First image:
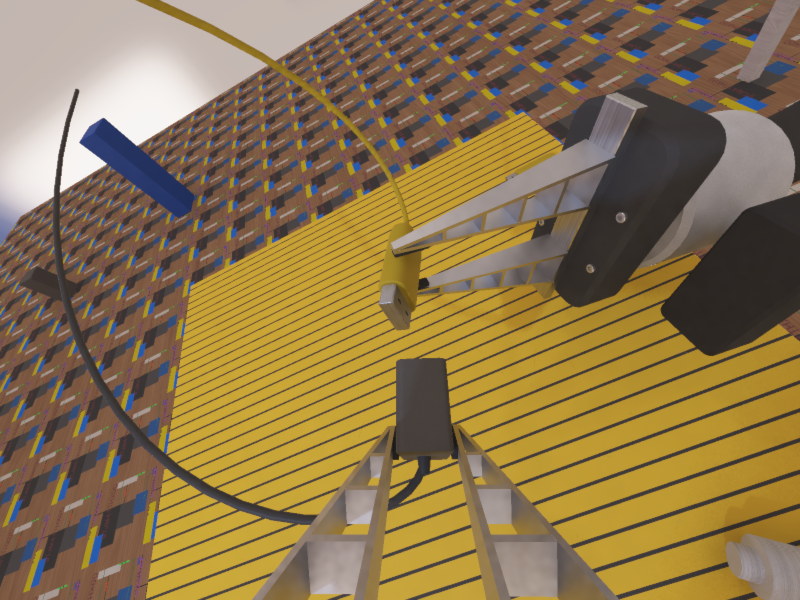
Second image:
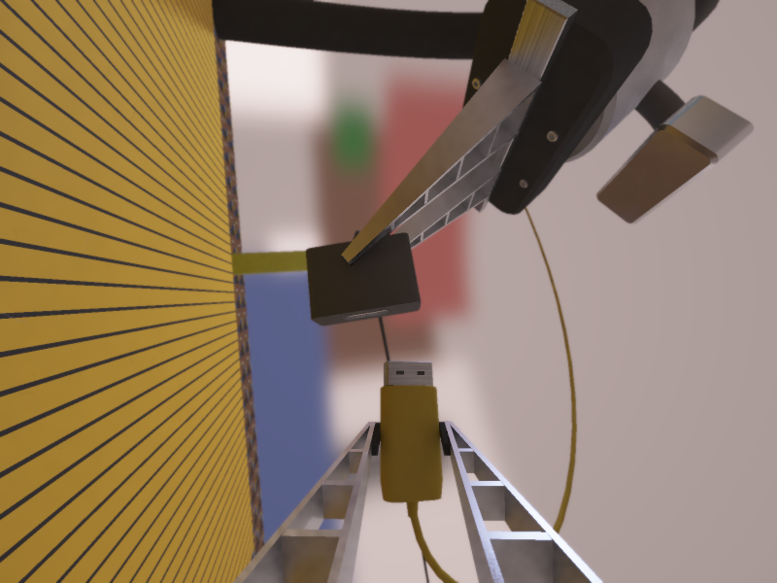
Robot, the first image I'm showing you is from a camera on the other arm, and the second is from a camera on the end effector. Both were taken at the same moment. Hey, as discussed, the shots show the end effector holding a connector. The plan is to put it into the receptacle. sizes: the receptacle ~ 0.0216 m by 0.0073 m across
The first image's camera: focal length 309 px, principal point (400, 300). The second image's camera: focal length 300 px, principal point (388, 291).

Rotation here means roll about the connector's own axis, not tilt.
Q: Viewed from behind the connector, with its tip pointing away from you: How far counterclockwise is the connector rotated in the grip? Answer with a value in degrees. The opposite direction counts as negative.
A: -17
